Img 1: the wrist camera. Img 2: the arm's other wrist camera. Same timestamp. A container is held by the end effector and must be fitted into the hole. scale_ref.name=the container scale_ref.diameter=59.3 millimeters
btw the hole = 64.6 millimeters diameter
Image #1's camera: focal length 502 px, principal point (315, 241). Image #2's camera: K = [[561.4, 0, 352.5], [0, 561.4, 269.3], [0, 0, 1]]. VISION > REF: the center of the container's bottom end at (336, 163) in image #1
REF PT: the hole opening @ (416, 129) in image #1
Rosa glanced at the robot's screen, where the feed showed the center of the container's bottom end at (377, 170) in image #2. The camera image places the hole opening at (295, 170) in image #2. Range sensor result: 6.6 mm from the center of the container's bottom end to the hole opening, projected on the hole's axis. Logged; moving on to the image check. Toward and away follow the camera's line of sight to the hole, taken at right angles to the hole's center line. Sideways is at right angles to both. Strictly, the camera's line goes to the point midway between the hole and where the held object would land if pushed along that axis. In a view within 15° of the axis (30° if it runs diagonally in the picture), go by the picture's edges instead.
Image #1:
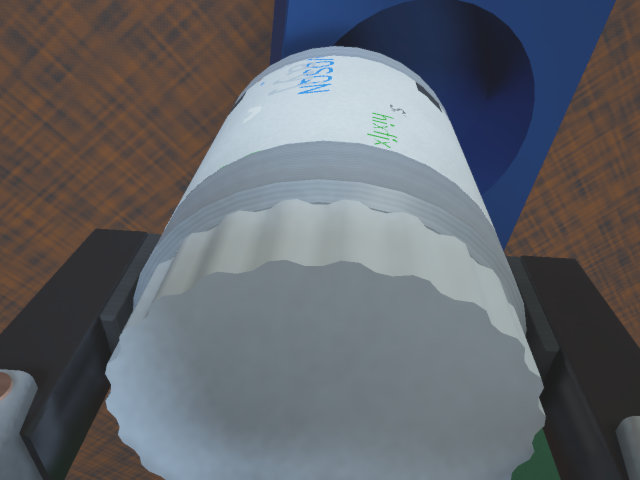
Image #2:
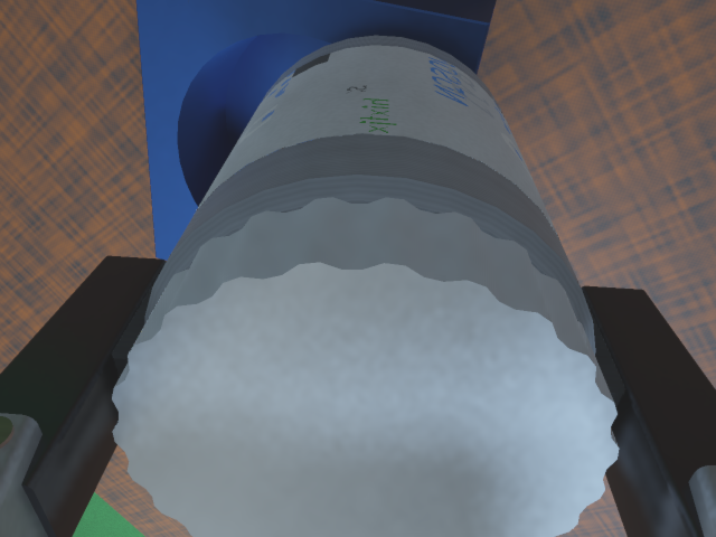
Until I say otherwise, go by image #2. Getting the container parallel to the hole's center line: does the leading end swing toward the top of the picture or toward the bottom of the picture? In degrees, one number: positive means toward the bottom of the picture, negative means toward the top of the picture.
2

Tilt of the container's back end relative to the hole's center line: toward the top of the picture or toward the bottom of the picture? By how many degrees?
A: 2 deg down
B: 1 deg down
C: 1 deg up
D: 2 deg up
A

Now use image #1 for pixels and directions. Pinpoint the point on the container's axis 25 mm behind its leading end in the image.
(333, 214)

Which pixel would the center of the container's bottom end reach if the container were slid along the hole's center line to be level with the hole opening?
(332, 151)

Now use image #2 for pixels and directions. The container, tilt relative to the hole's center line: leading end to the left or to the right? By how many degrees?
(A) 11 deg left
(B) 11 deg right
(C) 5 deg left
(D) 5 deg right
A

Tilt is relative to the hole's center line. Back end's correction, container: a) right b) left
b

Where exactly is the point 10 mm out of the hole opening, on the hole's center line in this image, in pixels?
(281, 186)

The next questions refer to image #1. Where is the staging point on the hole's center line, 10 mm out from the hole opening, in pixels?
(427, 145)

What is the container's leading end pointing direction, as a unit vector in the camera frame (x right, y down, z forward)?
[0.06, -0.57, 0.82]

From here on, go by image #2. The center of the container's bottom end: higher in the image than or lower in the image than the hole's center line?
Higher

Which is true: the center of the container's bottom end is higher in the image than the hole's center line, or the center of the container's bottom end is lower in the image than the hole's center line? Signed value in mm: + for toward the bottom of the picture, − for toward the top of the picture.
-5

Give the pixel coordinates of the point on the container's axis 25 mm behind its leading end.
(374, 226)

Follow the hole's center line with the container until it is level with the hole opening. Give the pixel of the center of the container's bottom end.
(383, 159)

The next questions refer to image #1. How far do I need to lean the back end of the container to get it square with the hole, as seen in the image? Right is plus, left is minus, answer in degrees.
9°

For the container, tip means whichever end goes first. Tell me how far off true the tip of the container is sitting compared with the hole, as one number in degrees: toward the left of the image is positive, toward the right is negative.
-9°
